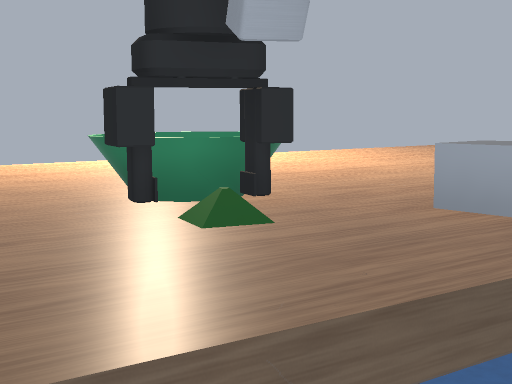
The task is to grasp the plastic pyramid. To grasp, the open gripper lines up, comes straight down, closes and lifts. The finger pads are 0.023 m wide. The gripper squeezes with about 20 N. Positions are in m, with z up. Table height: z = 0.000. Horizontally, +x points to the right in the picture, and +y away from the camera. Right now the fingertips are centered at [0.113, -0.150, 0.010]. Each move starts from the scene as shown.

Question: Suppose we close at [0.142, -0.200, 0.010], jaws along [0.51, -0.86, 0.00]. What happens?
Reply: A finger hits the plastic pyramid on the way in.

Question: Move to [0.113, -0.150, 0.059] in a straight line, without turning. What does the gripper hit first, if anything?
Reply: Nothing

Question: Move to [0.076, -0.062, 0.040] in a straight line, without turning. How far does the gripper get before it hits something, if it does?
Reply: About 0.007 m

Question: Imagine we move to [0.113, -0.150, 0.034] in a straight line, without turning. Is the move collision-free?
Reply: Yes

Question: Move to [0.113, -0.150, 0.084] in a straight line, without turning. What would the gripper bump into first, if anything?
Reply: Nothing
